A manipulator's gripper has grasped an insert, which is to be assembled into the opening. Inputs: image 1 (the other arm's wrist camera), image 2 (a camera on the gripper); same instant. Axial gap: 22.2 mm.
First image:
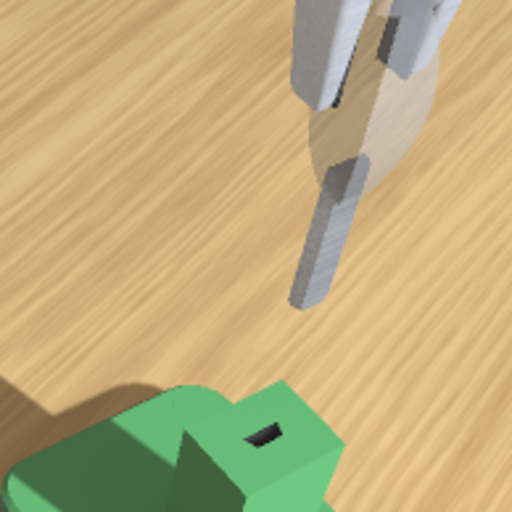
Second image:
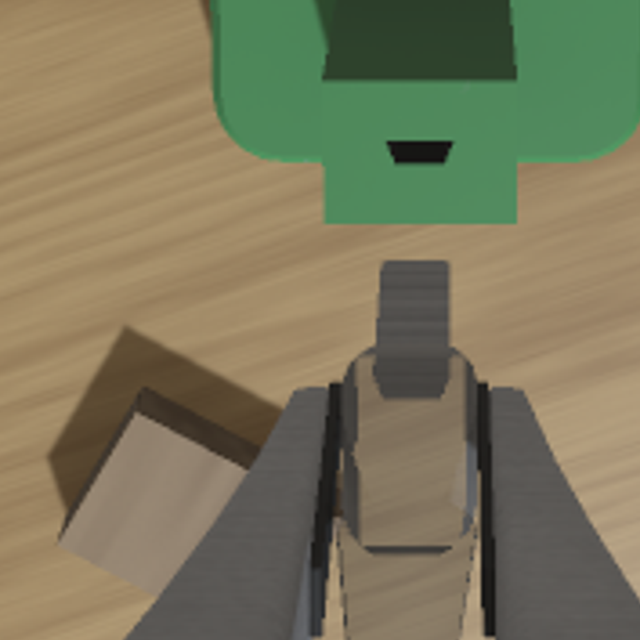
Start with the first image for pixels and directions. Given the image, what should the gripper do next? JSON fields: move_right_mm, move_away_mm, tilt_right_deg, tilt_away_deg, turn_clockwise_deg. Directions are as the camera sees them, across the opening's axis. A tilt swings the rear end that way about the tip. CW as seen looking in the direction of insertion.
{"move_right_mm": 0.0, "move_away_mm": 0.0, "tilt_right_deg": 0, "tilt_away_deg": 0, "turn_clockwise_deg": 0}
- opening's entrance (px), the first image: (265, 436)
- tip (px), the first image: (307, 303)
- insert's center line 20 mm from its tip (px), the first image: (357, 146)
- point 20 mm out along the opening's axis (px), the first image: (302, 318)
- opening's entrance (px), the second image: (419, 152)
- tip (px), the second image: (415, 267)
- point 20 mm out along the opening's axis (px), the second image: (416, 254)
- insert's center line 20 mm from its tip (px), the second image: (411, 403)
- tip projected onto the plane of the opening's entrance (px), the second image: (419, 152)
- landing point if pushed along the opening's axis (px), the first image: (265, 436)
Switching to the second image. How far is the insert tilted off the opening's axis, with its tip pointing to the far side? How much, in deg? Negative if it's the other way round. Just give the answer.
0
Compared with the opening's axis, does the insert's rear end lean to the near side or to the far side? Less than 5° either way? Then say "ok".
ok
